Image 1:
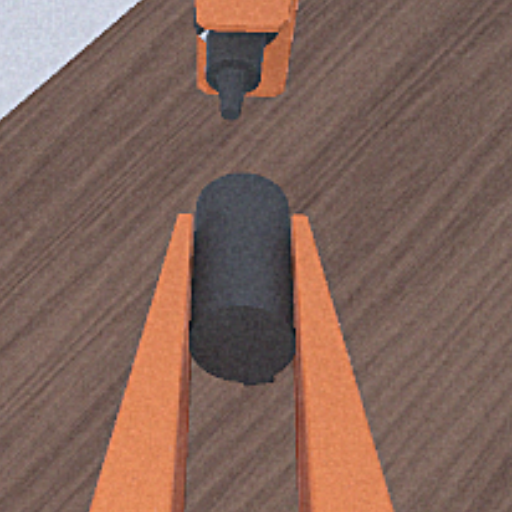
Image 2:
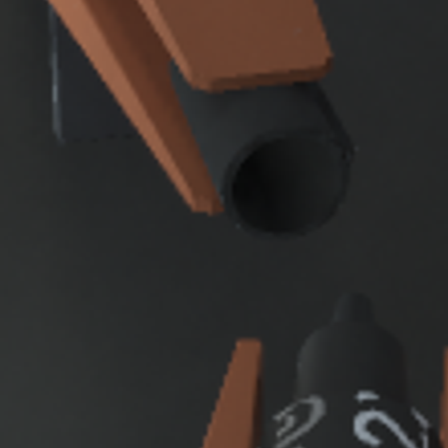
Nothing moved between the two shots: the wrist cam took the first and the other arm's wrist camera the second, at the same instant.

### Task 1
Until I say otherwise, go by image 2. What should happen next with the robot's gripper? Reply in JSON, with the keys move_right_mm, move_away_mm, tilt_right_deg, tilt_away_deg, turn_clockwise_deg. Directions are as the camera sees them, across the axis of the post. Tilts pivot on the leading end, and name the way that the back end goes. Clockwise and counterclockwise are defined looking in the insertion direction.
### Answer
{"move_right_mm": 7.9, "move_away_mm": -3.8, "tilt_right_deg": 17, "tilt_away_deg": -3, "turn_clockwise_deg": 0}
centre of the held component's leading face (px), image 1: (242, 208)
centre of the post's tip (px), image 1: (230, 114)
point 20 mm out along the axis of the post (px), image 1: (223, 204)
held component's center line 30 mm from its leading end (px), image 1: (241, 343)
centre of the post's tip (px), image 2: (354, 305)
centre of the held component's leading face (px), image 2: (286, 185)
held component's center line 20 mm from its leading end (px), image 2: (246, 102)
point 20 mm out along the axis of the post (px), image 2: (356, 192)
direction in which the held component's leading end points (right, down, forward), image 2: [0.21, 0.47, -0.86]
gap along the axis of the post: 26 mm
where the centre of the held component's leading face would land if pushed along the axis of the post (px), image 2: (275, 330)
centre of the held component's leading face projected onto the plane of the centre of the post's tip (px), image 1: (249, 87)
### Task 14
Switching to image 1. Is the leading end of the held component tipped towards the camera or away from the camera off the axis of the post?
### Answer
away
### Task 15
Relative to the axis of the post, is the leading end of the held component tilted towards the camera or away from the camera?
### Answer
away
